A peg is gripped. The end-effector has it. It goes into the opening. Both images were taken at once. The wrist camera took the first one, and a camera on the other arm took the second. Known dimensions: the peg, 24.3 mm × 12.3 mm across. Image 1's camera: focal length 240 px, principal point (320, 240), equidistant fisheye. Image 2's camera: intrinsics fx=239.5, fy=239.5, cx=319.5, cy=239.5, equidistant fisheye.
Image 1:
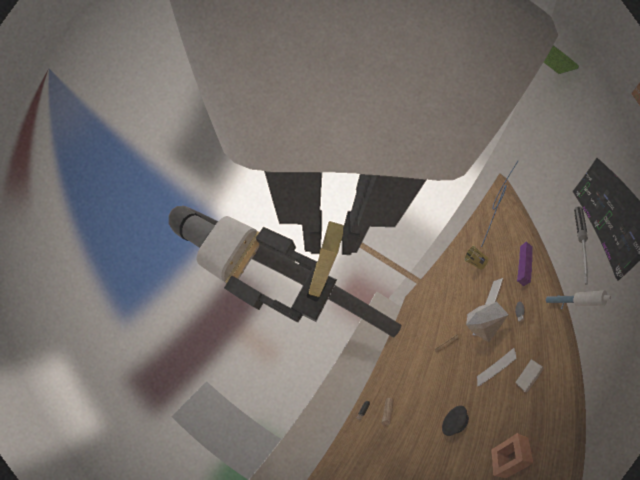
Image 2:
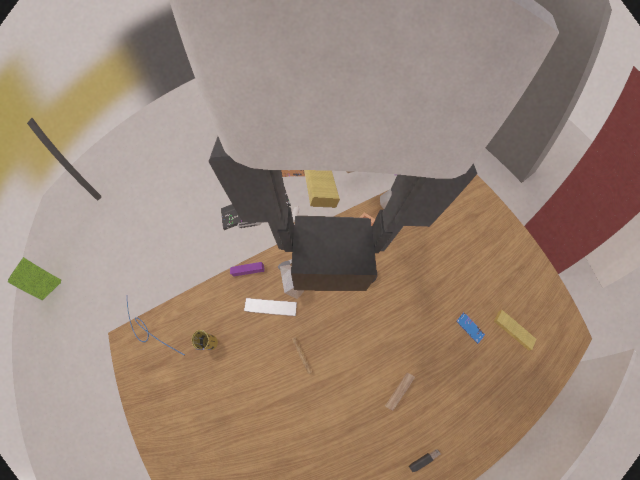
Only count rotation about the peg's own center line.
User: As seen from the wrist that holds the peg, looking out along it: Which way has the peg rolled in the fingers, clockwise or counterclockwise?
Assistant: Clockwise
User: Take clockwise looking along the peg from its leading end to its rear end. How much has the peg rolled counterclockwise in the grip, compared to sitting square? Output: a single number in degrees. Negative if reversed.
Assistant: +13
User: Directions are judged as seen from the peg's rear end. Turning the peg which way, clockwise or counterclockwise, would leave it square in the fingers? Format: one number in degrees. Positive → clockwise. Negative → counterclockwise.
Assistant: -13
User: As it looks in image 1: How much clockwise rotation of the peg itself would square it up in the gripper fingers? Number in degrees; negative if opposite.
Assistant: -13
